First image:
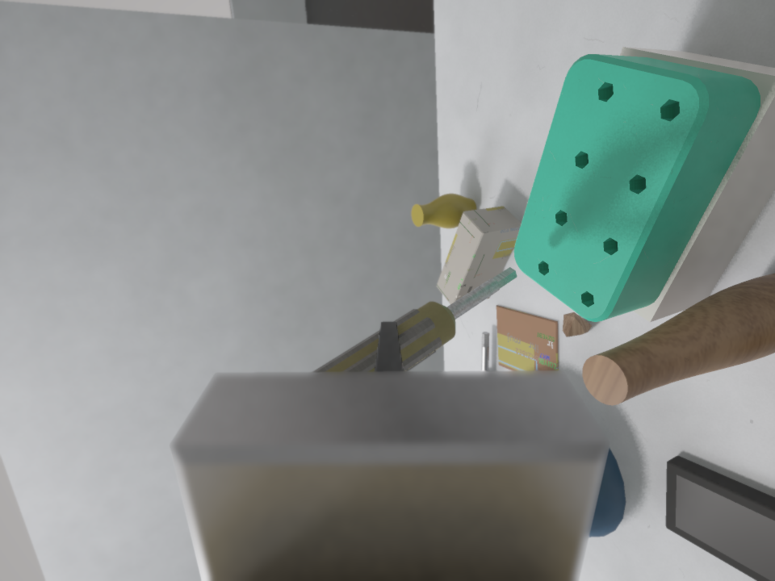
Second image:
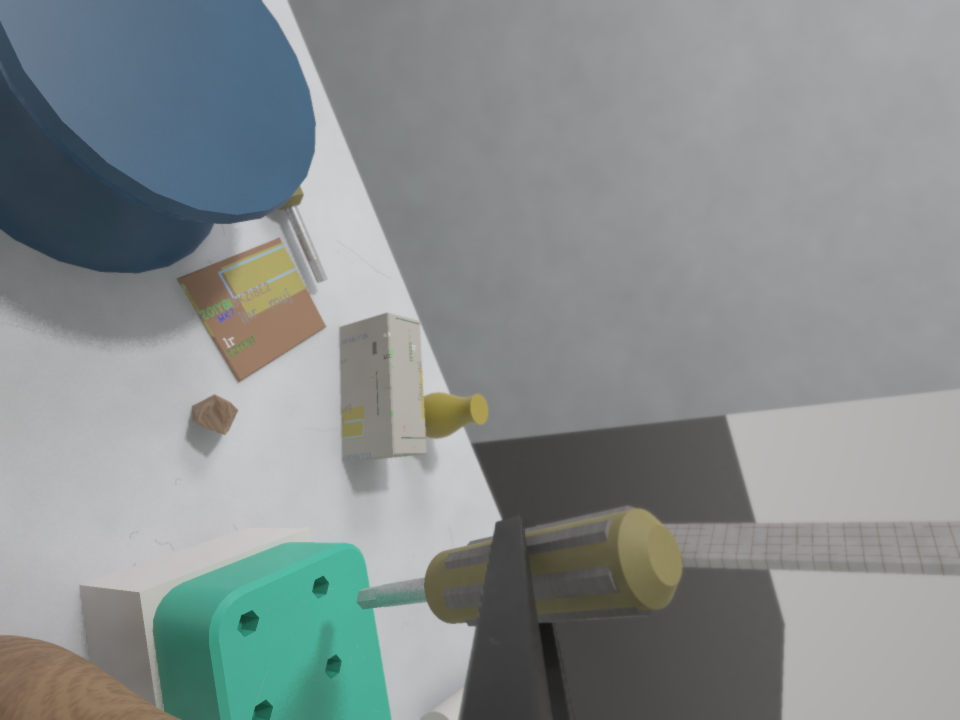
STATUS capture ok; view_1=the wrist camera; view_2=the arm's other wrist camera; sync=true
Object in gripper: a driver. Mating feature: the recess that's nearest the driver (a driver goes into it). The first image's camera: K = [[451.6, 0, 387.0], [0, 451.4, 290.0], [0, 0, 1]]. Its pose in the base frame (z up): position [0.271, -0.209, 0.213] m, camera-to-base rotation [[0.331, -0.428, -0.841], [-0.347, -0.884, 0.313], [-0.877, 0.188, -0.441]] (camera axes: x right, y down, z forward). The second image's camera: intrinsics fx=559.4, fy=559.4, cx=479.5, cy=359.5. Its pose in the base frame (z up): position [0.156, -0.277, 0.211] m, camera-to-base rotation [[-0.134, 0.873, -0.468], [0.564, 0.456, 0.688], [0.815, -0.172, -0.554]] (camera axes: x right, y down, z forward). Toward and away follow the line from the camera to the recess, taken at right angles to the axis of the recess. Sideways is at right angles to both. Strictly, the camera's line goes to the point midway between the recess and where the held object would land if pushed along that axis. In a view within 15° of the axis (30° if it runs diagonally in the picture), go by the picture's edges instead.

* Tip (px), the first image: (512, 272)
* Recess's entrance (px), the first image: (543, 268)
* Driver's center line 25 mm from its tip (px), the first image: (465, 303)
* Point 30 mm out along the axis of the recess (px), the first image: (484, 281)
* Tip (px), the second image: (364, 598)
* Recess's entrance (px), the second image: (320, 587)
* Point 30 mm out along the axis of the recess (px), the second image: (400, 593)
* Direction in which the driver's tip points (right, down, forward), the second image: [-0.65, 0.36, 0.67]
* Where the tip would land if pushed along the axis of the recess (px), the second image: (319, 594)
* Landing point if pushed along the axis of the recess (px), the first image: (546, 265)

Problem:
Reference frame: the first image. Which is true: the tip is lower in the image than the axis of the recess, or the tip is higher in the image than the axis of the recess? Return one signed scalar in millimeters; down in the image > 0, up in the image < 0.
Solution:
-1

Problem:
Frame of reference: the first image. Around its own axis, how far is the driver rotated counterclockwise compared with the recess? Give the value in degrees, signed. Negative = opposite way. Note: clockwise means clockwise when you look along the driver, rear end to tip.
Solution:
-4.3

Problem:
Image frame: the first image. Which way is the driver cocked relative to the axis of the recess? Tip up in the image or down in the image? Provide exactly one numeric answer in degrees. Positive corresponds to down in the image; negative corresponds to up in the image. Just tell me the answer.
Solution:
-16.1

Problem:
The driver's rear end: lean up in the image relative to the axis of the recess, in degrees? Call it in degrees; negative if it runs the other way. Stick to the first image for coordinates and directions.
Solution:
-16.1

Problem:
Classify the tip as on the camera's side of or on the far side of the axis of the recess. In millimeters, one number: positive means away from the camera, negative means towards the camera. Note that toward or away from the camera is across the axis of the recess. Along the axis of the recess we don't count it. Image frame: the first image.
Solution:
-2
